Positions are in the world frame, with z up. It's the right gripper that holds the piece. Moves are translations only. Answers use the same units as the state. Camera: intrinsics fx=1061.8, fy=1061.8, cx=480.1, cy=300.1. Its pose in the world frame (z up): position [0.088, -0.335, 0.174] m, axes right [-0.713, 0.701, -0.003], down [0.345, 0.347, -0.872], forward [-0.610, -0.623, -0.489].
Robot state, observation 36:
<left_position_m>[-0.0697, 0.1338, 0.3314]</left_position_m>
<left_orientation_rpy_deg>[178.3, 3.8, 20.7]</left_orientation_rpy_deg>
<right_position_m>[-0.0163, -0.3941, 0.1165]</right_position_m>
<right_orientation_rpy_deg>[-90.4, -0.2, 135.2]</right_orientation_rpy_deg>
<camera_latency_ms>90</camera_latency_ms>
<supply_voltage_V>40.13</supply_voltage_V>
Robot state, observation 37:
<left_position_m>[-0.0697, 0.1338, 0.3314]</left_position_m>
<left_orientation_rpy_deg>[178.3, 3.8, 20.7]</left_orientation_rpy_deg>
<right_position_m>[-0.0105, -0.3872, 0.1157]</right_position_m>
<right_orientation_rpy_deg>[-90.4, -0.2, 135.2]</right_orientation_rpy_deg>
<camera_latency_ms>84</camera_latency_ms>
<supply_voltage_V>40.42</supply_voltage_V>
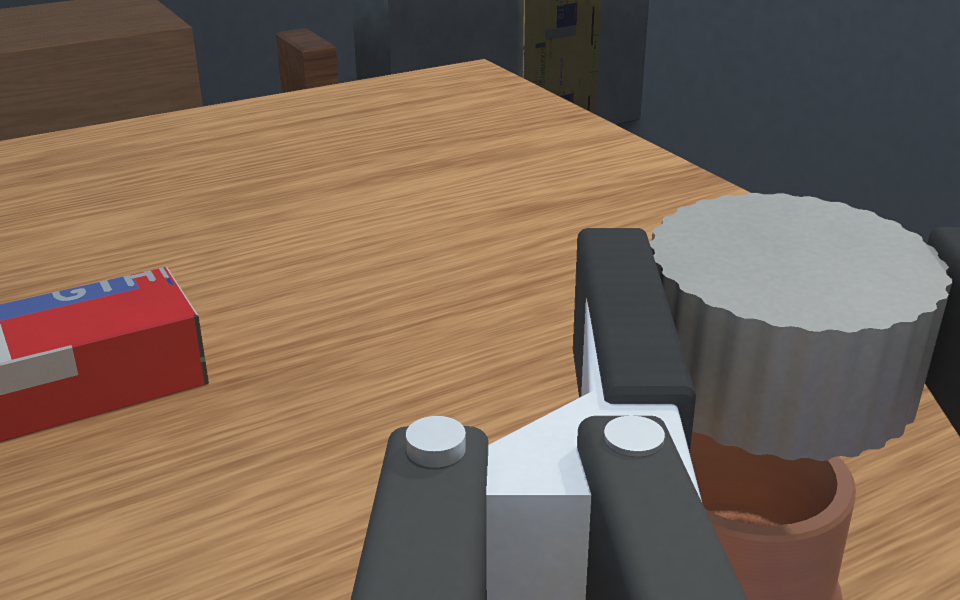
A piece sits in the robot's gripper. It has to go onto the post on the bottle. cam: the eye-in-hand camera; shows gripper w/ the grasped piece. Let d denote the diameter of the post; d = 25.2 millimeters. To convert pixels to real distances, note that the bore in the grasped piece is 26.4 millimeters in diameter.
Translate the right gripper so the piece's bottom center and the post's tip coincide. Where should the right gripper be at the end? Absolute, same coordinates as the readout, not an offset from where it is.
[-0.0133, -0.3897, 0.0988]
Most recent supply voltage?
40.42 V
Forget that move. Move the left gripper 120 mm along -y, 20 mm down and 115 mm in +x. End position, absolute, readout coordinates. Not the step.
[0.0453, 0.0138, 0.3114]
